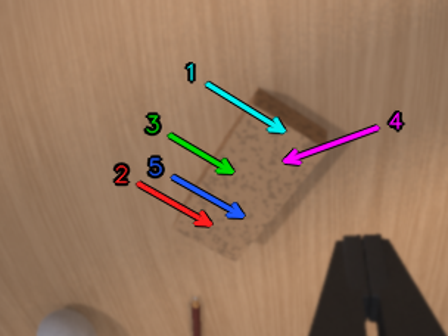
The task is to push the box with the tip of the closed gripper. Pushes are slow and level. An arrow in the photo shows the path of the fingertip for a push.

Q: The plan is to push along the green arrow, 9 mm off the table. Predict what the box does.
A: It slides along with almost no turn.
